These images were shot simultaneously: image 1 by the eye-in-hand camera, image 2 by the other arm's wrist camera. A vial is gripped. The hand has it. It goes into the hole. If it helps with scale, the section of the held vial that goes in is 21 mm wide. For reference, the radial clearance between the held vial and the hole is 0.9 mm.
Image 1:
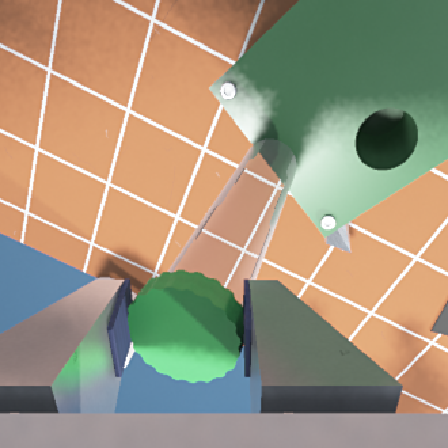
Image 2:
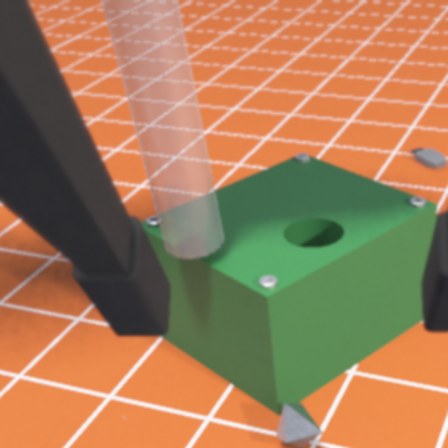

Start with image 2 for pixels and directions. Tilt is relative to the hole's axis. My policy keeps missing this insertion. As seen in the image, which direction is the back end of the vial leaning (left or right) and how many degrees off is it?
Left, 3 degrees
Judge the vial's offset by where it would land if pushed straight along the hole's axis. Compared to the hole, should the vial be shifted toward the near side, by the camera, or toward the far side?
Toward the far side, 8.7 mm.
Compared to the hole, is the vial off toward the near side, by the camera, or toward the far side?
Toward the near side, 8.7 mm.
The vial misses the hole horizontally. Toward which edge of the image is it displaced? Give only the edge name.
left
